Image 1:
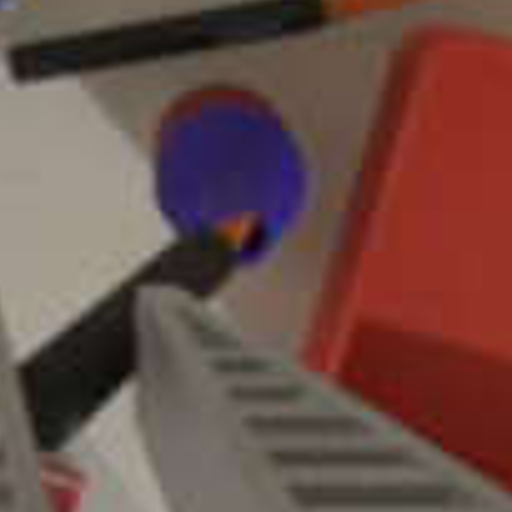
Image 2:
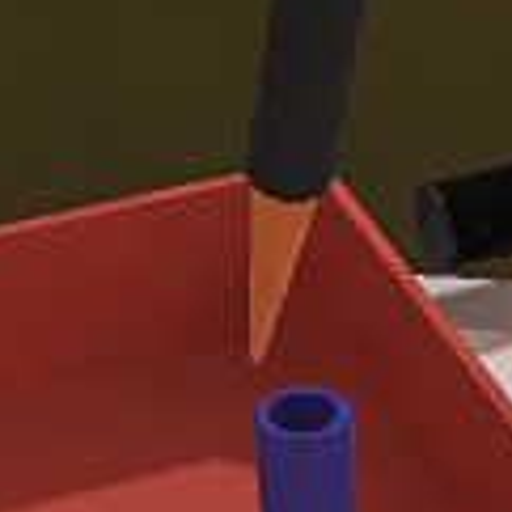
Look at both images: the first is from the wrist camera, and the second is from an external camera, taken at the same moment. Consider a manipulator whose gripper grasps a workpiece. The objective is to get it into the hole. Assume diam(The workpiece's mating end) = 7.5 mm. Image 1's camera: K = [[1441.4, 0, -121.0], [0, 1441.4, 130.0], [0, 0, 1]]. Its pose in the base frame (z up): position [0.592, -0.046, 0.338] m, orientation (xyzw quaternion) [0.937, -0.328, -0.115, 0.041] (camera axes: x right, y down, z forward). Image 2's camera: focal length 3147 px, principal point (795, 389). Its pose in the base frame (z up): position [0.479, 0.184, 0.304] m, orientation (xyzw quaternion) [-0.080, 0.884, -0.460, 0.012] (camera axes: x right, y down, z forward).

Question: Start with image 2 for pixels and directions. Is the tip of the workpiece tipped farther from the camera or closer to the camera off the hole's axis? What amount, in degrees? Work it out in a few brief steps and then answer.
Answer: If it were straight, the workpiece would be seen about 55° from end-on
It's seen about 43° from end-on
Its back end leans 55 - 43 = 12° closer to the camera, so its tip points farther from the camera
Answer: farther, 12 degrees
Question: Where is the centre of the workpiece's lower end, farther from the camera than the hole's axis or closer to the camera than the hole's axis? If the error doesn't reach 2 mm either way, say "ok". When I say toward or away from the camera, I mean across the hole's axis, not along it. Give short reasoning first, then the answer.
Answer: Image 2: tip at (256, 356), hole at (302, 412)
Image 1: tip at (249, 216), hole at (241, 236)
Let g be the gap along the axis, d the offset away from image 2's camera, and s the offset to the right in image 2
s ≈ -4.9 mm
In image 2 it looks 6.5 mm out along the axis: 0.81 g + 0.58 d = 6.5
In image 1 it looks 1.9 mm across the axis (right is positive): 0.67 d - 0.74 s = 1.9
Solving: g = 9.9 mm, d = -2.6 mm
Answer: closer
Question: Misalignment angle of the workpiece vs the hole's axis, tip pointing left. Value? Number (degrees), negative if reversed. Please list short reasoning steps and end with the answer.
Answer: Tip at (256, 356)
30 mm back along its center line: (289, 165)
If it were straight, that would be at (242, 124)
The difference has a component of 44.7 px right
At about 9.59 px/mm, that's 44.7 / 9.59 = 4.7 mm
Its back end leans asin(4.7 / 30) = 9° that way, so its tip points left
Answer: +9
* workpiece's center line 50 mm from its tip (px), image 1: (164, 293)
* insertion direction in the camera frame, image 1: [0.19, -0.15, 0.97]
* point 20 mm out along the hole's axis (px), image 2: (295, 266)
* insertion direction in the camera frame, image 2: [-0.05, 0.82, 0.58]
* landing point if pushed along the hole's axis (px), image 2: (260, 428)
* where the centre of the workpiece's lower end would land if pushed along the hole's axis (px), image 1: (245, 204)
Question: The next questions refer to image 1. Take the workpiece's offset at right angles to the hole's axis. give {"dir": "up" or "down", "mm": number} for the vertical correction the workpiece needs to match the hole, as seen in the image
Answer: {"dir": "down", "mm": 5.5}
